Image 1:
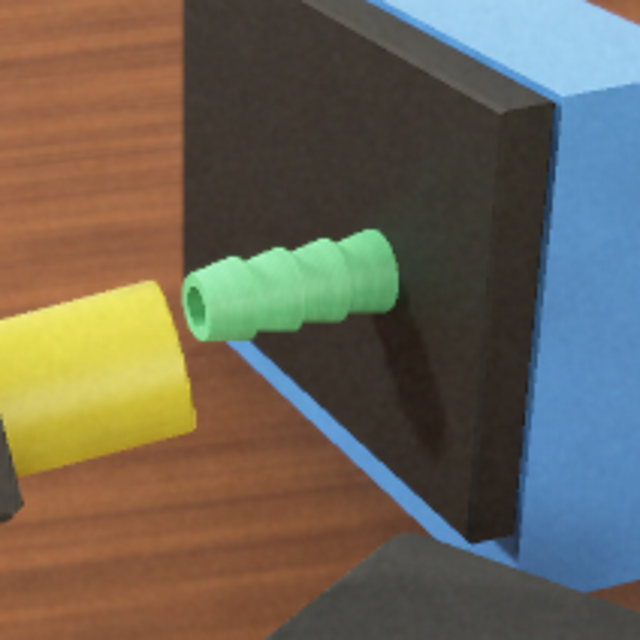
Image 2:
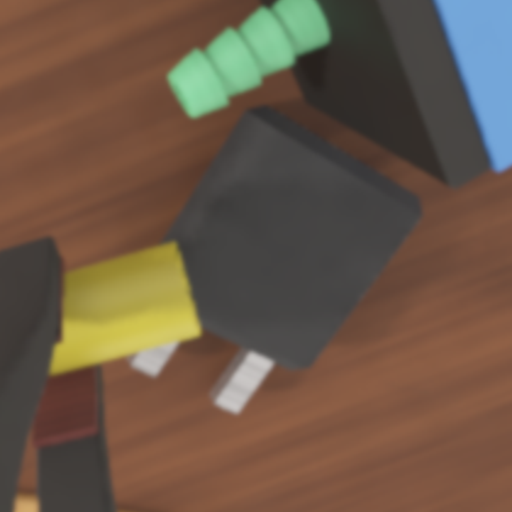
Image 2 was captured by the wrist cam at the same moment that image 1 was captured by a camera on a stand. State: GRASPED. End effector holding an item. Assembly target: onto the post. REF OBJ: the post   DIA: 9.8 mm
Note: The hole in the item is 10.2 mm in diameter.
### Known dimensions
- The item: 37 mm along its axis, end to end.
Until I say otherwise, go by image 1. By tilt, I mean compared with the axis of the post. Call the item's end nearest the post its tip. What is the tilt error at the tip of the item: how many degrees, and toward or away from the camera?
15° toward the camera

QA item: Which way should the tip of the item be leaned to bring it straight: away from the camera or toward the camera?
The tip should be leaned 15° away from the camera.

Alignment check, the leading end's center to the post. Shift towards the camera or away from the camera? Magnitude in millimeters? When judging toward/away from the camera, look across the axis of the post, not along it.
26.3 mm away

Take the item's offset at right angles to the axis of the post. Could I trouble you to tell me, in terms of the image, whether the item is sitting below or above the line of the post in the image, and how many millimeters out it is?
Below, 4.5 mm

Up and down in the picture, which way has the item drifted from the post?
Down

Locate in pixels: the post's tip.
(196, 307)

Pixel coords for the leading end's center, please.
(174, 355)

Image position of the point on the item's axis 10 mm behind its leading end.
(76, 381)

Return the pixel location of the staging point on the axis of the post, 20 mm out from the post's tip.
(31, 341)

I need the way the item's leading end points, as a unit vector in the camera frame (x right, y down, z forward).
[0.97, -0.26, -0.04]

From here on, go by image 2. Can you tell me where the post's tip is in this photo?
(180, 96)

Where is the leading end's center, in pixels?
(188, 288)

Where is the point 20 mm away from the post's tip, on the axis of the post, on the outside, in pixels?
(70, 164)

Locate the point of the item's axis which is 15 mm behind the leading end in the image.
(98, 313)

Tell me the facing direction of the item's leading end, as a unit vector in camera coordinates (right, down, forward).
[0.95, -0.26, -0.19]

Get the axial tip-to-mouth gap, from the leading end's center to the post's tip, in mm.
14.0

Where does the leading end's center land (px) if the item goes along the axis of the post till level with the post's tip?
(265, 242)

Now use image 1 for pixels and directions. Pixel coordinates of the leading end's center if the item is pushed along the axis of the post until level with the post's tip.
(301, 328)
